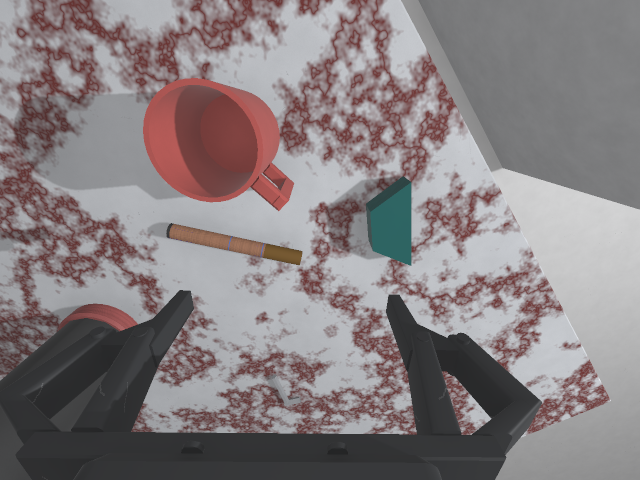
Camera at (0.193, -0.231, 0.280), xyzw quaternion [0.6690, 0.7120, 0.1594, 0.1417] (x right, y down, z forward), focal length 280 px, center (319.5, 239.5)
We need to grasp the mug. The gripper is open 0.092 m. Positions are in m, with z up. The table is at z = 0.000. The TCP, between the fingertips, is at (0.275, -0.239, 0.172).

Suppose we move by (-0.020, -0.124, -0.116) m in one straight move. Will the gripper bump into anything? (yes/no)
yes
